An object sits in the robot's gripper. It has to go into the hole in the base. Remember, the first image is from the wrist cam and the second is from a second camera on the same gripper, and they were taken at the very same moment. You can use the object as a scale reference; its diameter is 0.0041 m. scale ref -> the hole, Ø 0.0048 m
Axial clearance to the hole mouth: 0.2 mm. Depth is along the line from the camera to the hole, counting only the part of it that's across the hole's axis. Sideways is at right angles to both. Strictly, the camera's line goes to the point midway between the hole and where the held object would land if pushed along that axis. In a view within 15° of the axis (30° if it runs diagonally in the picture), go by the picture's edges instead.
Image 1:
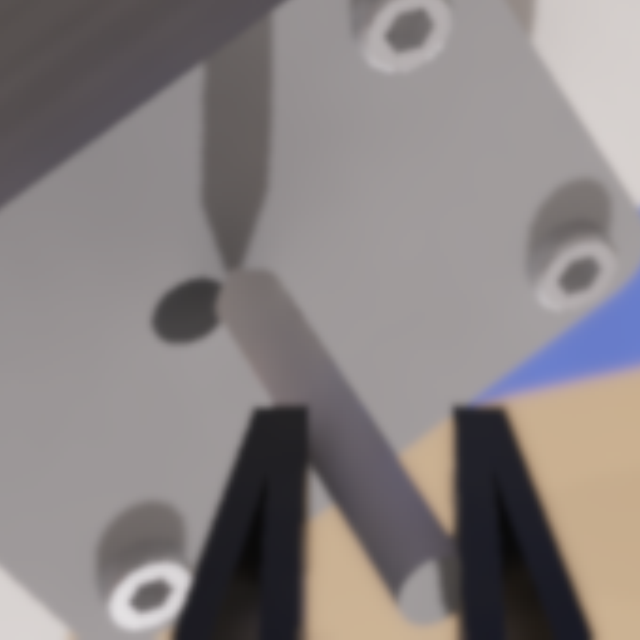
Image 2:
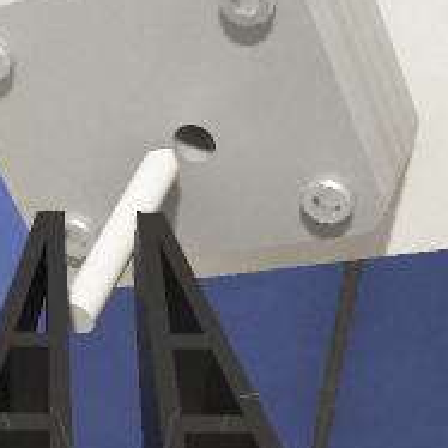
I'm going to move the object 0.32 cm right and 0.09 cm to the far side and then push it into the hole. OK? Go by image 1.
Not yet. That move goes the wrong way. Tilt the object's rear end 2 degrees left and 5 degrees to the far side, pivoting on its leading end. Move the object 0.32 cm left and 0.09 cm to the far side. Then guide it straight in.
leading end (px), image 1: (234, 275)
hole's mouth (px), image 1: (191, 311)
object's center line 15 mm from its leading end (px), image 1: (336, 435)
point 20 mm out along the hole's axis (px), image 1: (324, 563)
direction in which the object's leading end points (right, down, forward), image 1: [-0.40, -0.36, 0.84]
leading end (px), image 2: (169, 151)
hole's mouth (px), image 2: (194, 143)
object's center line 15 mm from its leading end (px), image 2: (120, 238)
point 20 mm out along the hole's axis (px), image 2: (130, 250)
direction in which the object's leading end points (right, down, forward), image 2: [0.41, -0.64, 0.65]
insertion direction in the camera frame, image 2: [0.40, -0.58, 0.71]
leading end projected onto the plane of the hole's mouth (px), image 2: (169, 150)
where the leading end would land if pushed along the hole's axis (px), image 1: (233, 273)
